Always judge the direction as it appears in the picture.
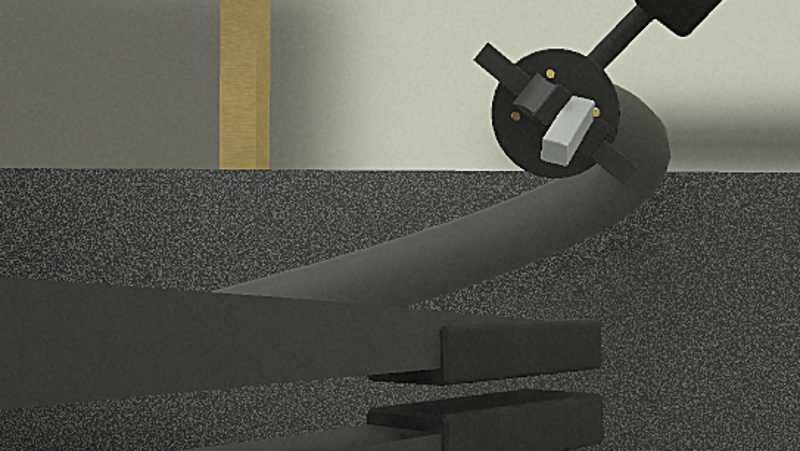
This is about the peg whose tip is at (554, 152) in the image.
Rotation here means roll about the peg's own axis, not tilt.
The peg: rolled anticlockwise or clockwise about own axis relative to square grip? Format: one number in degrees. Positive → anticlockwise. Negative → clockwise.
32
